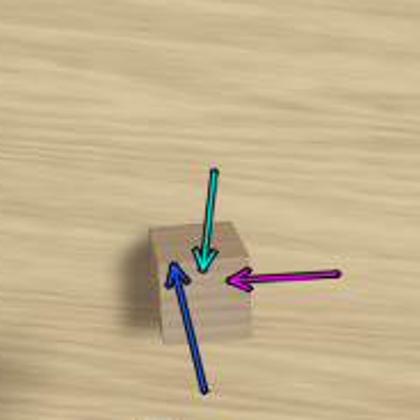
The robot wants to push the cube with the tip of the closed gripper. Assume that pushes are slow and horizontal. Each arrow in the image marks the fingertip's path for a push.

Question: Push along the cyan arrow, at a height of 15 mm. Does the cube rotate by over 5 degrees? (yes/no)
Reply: no
